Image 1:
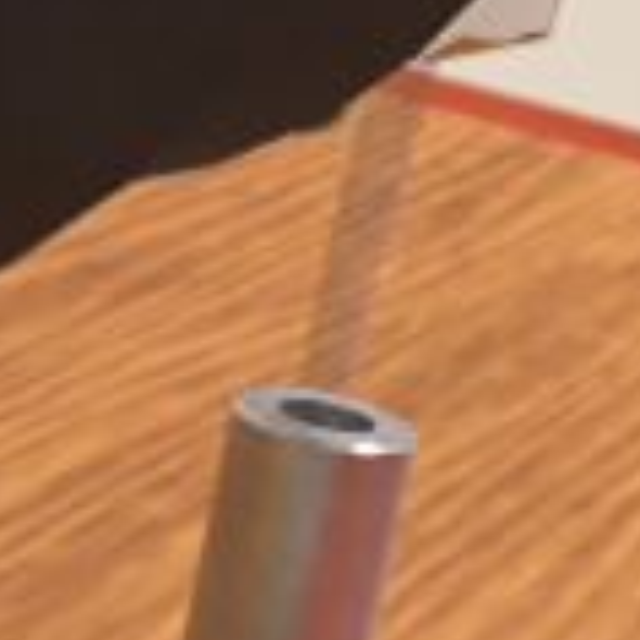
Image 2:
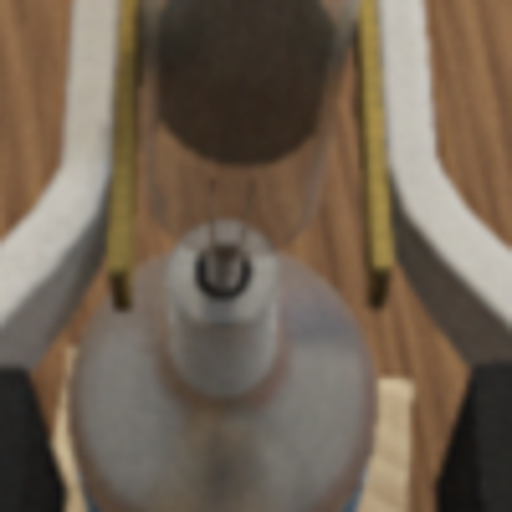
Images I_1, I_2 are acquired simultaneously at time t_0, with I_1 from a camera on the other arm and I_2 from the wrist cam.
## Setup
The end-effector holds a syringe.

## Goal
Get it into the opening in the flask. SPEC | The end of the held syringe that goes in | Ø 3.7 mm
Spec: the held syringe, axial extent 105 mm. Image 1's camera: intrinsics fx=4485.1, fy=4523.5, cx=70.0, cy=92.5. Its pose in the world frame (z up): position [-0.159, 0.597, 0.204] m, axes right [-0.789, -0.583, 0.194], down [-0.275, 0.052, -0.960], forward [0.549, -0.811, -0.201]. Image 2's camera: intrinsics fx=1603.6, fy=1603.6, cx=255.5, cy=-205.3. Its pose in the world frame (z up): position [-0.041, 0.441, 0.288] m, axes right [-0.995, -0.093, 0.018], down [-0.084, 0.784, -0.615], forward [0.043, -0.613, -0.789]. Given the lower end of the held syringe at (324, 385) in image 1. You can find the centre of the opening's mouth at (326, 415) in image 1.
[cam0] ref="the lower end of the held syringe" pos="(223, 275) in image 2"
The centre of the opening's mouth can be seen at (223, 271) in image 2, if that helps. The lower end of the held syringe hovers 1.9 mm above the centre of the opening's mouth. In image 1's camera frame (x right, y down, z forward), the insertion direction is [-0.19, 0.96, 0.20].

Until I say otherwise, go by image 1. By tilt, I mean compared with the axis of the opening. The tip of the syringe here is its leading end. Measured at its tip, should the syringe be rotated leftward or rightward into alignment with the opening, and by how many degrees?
Rightward, 2°
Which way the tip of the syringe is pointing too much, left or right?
It points too much to the left.
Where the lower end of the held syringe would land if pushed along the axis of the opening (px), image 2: (223, 283)
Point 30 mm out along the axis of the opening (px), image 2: (224, 131)
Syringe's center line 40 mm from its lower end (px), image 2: (242, 76)
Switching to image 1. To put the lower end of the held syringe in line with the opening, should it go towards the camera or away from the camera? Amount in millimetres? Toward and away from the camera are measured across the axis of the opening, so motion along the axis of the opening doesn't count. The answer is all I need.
Away, 1.0 mm
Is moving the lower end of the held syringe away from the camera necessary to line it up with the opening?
Yes
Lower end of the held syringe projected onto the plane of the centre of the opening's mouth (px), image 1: (317, 418)
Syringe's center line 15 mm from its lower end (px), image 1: (387, 131)
